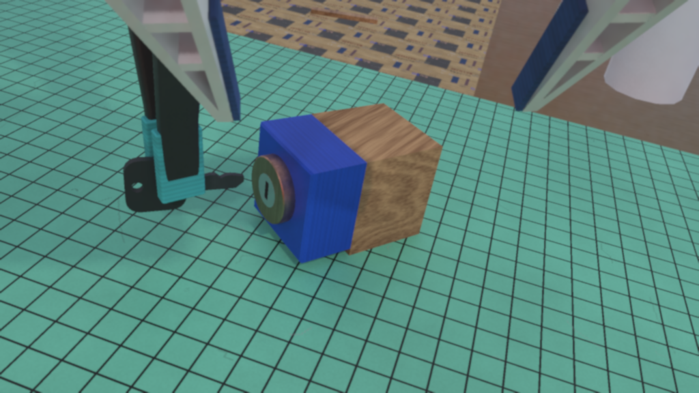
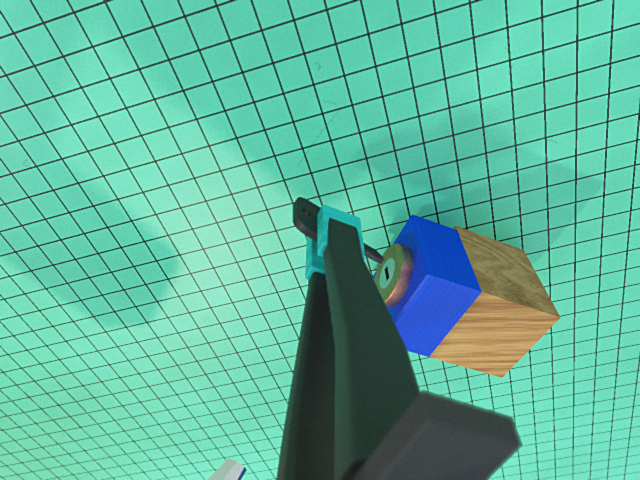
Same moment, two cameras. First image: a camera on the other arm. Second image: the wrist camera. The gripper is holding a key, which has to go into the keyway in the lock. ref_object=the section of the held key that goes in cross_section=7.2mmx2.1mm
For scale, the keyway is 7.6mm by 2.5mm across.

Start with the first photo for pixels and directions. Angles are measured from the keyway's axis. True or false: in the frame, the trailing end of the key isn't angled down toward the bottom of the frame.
True

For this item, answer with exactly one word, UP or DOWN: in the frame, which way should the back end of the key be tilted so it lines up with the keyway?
DOWN

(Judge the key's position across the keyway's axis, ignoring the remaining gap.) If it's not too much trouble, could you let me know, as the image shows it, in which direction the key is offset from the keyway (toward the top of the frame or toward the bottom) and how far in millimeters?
Toward the top of the frame, 6.5 mm

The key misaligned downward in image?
No

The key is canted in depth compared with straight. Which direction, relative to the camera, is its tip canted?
Toward the camera

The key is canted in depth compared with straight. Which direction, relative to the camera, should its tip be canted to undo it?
Away from the camera

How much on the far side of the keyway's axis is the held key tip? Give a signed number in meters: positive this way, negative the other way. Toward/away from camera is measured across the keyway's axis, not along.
+0.0041
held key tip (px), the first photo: (243, 177)
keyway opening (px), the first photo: (266, 190)
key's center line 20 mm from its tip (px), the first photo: (189, 181)
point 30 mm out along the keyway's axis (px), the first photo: (190, 207)
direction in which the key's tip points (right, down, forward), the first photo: [0.92, -0.08, 0.37]
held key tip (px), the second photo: (382, 260)
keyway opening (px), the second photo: (387, 273)
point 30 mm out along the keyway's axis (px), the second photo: (320, 252)
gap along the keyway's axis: 0.0064 m
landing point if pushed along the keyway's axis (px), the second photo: (396, 265)
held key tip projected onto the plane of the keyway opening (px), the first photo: (258, 174)
